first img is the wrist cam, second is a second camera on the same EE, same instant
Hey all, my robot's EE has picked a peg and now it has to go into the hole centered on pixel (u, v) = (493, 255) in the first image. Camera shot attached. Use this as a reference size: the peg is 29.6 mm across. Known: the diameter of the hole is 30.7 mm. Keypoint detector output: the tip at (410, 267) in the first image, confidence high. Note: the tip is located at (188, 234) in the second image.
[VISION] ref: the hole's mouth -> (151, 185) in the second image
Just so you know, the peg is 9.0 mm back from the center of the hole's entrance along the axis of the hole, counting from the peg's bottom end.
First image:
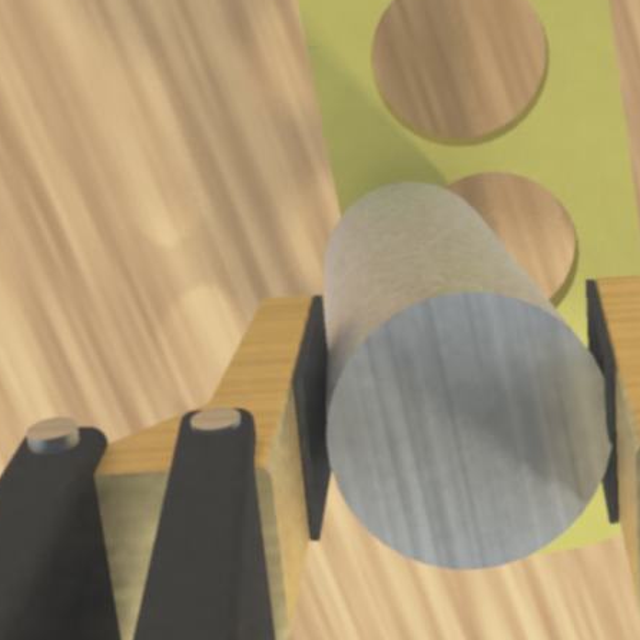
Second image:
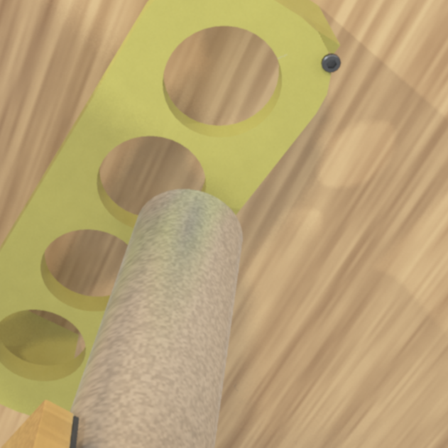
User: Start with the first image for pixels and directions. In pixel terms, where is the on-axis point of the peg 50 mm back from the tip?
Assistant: (432, 326)
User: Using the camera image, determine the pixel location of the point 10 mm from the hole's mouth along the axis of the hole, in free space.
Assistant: (496, 272)
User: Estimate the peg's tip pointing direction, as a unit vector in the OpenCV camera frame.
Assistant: [-0.11, -0.15, 0.98]
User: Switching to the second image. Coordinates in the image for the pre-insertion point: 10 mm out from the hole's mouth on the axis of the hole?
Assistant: (149, 203)
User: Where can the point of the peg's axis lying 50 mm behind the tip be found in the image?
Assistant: (156, 369)
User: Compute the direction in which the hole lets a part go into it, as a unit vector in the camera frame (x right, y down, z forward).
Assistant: [0.05, -0.50, 0.87]
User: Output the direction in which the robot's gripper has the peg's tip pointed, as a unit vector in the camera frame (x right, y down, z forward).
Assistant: [0.19, -0.54, 0.82]
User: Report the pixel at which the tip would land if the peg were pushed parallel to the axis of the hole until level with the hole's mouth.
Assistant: (188, 216)
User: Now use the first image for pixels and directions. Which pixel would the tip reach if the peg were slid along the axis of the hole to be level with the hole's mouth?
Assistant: (411, 252)
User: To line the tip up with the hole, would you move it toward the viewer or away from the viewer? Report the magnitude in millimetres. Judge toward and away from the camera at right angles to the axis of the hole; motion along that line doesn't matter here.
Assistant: Away, 1.7 mm
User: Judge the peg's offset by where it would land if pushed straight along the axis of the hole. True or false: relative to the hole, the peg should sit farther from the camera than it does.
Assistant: True
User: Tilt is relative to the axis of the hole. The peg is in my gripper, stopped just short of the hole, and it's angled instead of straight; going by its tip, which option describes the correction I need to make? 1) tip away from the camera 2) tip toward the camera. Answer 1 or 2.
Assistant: 2
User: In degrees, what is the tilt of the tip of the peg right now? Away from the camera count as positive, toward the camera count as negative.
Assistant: +8°
